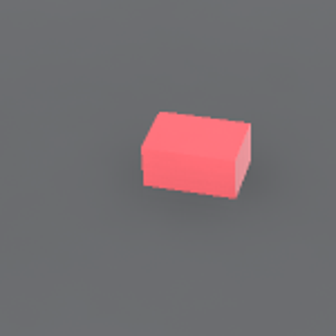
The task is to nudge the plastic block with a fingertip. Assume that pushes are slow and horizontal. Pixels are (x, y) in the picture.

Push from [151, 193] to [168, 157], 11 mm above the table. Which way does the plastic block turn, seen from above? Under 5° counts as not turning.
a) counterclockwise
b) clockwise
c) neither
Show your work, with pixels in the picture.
In the picture, it goes mostly up.
The center of mass is at [197, 154].
The push's line passes left of the center of mass.
Pushing up, left of the center of mass, turns it clockwise.
Answer: b
